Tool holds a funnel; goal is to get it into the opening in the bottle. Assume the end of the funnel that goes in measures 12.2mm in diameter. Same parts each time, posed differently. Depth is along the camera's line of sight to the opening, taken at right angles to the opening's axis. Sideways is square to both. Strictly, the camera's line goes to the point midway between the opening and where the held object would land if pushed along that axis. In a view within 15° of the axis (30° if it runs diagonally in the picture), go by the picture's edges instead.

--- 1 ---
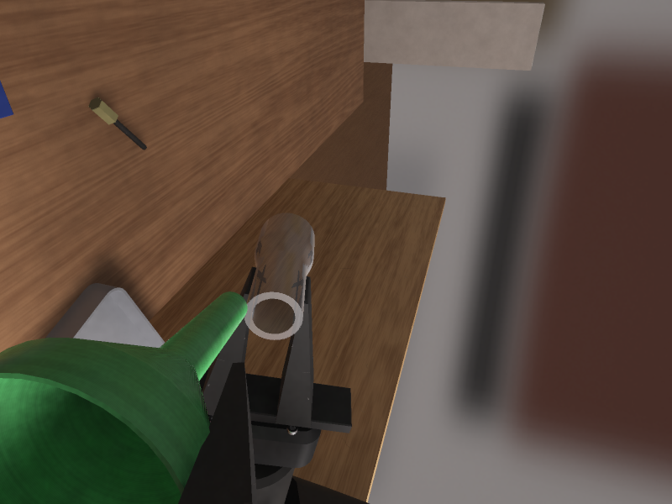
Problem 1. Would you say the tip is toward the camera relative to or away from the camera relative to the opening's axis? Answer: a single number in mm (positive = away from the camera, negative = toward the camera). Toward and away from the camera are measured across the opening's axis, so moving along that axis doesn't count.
-2.3
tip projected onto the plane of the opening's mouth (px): [233, 301]
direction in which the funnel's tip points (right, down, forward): [0.12, -0.28, 0.95]

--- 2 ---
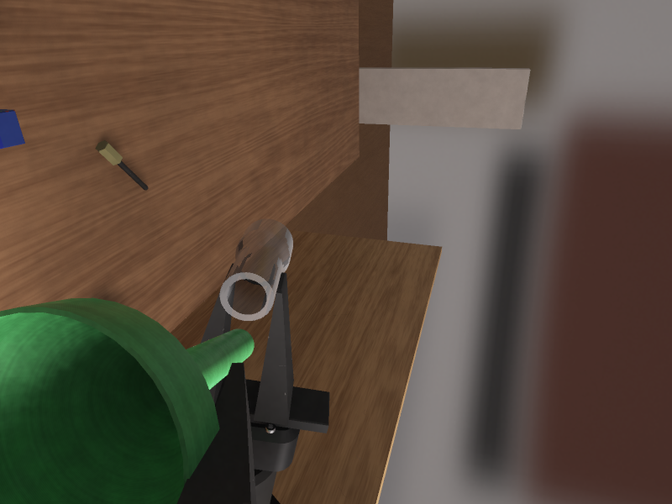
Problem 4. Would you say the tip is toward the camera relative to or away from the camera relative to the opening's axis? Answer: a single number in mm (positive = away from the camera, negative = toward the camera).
+6.0
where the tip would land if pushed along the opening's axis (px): [249, 314]
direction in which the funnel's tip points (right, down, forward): [0.14, -0.03, 0.99]
